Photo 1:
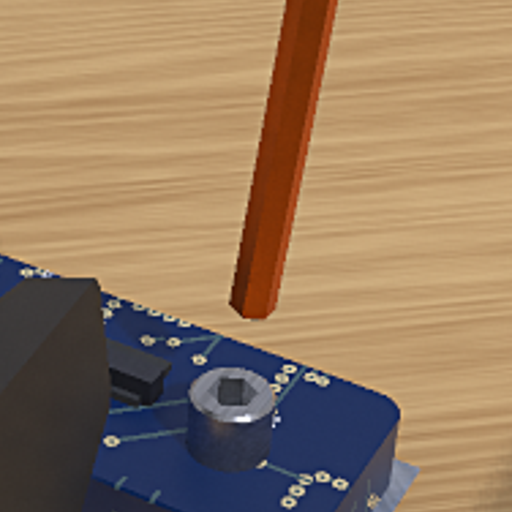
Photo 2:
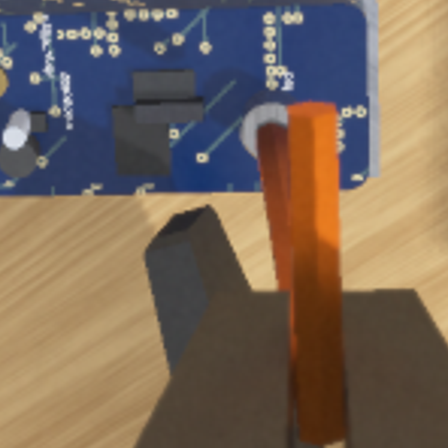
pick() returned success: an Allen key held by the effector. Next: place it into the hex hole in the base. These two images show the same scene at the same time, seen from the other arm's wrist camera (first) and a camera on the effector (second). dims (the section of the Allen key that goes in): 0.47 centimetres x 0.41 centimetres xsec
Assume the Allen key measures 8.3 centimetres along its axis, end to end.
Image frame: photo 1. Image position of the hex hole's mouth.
[233, 391]
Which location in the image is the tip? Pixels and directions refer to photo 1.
[251, 309]
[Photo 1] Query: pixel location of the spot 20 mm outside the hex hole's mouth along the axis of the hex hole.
[248, 222]
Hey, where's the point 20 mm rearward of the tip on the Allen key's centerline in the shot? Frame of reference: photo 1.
[286, 133]
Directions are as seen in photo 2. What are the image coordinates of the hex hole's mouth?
[272, 134]
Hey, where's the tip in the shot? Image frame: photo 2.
[270, 137]
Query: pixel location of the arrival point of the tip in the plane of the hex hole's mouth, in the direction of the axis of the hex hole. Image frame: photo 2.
[271, 115]
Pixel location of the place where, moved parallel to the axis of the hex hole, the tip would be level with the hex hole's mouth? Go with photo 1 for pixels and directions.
[245, 377]
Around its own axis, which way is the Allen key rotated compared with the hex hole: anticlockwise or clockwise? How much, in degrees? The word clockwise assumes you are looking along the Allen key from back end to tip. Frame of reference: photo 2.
0°
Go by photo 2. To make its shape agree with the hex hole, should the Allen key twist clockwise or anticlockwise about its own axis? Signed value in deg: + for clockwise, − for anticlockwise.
0
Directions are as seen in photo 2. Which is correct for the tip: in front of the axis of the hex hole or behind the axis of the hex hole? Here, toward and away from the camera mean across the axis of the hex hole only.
In front
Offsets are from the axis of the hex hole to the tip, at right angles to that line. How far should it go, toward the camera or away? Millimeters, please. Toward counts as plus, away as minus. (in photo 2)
-2.7 mm
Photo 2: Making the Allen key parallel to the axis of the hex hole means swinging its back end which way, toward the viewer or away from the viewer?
Away
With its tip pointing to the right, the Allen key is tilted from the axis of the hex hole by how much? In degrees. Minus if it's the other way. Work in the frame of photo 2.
-4
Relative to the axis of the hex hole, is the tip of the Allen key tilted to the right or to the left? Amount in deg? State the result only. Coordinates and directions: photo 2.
4° left
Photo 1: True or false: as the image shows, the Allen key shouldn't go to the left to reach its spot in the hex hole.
False
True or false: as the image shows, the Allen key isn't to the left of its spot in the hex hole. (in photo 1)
True
